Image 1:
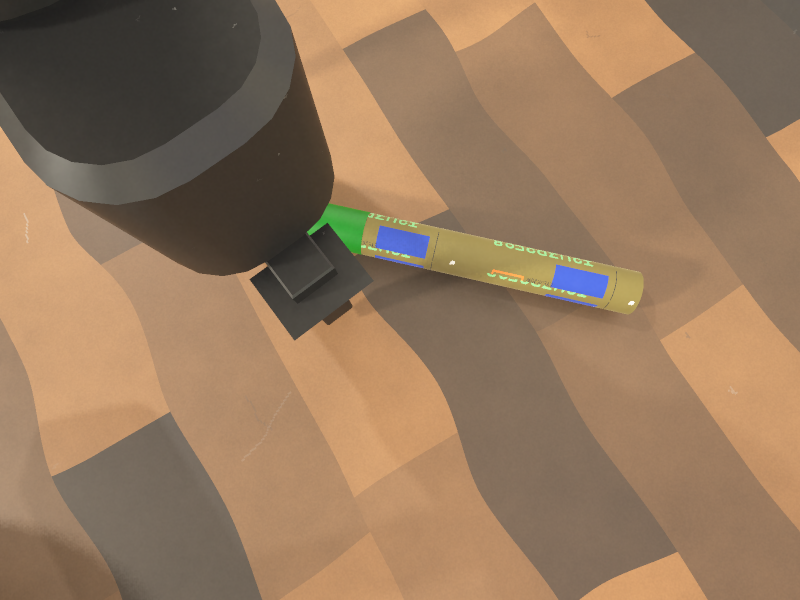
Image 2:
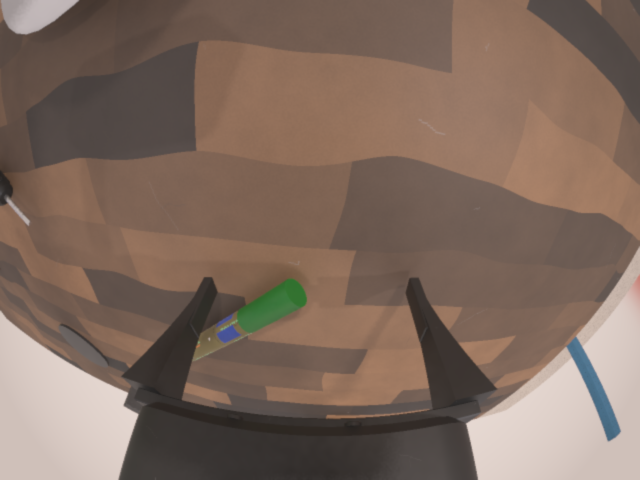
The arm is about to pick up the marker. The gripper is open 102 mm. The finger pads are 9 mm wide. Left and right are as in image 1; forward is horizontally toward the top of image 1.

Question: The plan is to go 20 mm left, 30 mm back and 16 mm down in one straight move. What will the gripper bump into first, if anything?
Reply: The table
